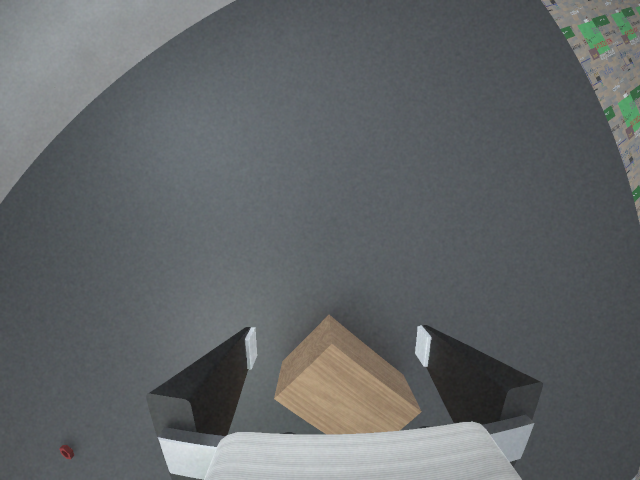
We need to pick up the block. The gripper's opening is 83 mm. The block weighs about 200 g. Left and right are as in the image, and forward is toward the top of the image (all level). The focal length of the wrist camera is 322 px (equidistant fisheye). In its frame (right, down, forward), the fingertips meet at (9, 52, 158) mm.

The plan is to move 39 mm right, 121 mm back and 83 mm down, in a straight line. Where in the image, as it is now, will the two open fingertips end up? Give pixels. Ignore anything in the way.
(326, 424) and (417, 419)

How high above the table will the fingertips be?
19 mm

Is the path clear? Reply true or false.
false

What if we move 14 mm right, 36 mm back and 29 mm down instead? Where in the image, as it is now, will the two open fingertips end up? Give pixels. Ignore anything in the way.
(290, 374) and (419, 370)

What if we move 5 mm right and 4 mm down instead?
(267, 338) and (423, 336)

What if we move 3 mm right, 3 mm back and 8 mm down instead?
(264, 340) and (416, 338)

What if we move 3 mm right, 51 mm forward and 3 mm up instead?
(256, 243) and (429, 243)

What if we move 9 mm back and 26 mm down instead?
(265, 337) and (403, 335)

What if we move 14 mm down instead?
(260, 331) and (408, 330)

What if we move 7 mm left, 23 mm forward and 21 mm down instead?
(249, 287) and (397, 287)
